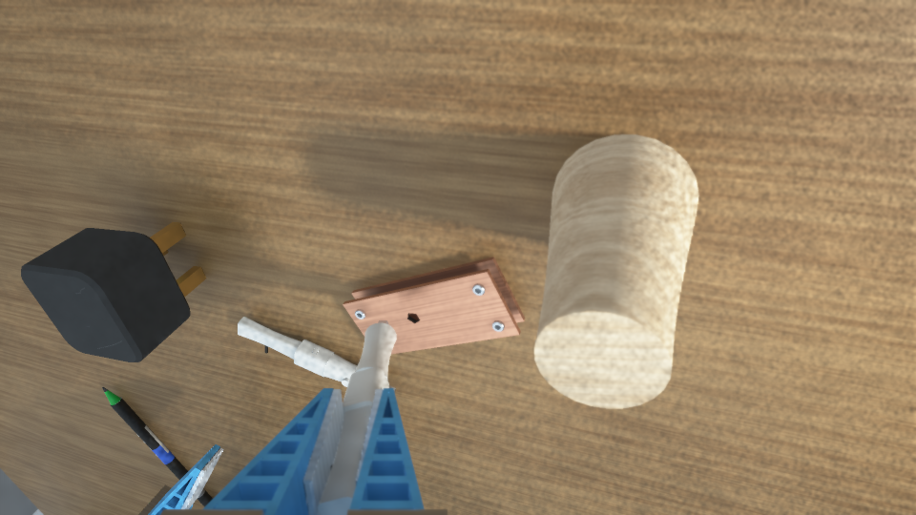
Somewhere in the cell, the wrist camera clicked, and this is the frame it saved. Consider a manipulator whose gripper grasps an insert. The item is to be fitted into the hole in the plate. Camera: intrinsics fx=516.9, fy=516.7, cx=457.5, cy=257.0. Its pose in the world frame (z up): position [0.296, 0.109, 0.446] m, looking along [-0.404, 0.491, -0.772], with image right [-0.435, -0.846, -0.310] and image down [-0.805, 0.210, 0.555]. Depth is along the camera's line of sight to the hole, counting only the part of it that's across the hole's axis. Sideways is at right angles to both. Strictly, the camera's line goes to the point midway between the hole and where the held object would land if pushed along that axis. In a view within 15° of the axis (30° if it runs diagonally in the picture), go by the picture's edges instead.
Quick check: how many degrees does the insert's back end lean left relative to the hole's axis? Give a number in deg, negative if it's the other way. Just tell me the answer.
-11

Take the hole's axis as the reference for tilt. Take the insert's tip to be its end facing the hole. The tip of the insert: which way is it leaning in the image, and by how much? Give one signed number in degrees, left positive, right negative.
11°

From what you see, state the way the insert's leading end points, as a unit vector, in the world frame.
[-0.03, 0.36, -0.93]

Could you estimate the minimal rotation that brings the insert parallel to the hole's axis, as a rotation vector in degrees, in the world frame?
[-21, -2, 0]

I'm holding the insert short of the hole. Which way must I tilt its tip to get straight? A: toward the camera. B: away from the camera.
A

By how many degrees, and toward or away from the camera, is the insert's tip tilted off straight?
18 degrees, away from the camera.
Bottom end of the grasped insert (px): (383, 324)
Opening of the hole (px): (413, 318)
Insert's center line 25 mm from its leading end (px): (372, 369)
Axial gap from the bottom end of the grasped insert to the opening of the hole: 8.8 mm
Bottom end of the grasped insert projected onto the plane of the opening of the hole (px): (393, 308)
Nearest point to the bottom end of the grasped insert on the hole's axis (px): (403, 334)
